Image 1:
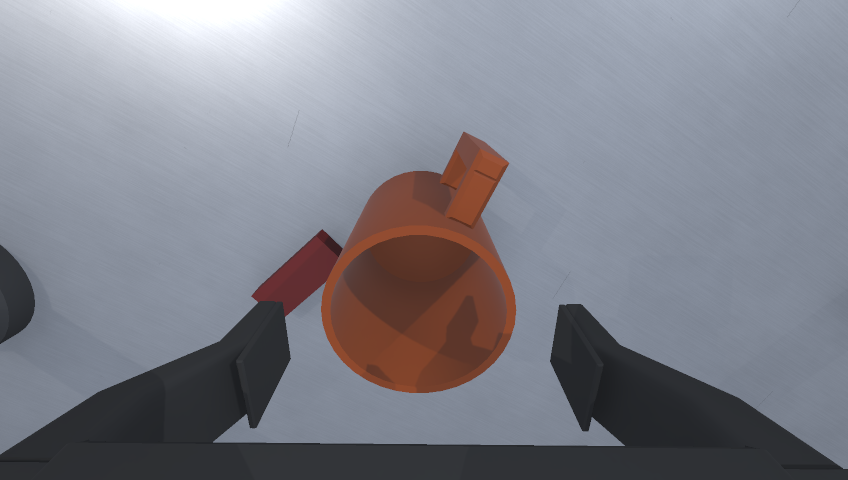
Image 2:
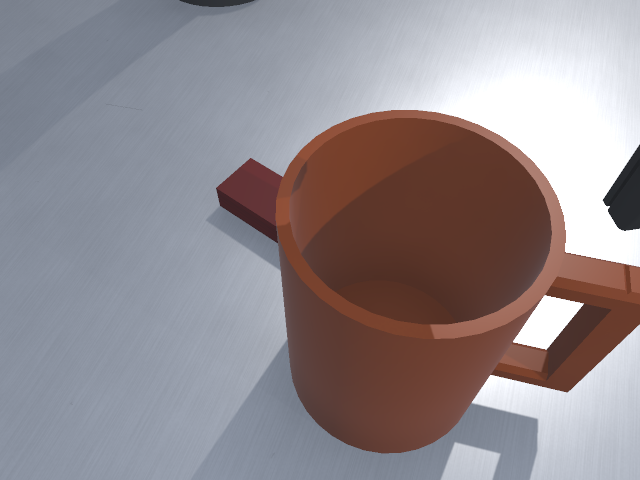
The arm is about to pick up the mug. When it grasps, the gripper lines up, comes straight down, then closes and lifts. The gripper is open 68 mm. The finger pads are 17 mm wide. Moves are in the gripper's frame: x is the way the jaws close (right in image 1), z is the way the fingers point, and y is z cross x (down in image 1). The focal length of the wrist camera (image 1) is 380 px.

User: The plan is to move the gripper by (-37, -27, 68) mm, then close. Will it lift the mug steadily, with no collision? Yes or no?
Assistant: No

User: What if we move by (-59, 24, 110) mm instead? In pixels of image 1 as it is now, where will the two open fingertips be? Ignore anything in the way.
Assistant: (253, 248) and (377, 250)

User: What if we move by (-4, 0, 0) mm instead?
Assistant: (270, 330) and (536, 333)

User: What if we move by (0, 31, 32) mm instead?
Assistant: (327, 352) and (514, 354)

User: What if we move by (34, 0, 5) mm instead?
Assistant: (421, 321) and (675, 323)

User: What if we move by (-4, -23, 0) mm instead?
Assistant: (259, 245) and (552, 248)

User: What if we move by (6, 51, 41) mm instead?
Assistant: (352, 378) and (520, 379)

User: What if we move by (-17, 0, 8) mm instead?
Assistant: (233, 311) and (481, 313)

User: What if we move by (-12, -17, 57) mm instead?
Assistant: (300, 203) and (479, 205)
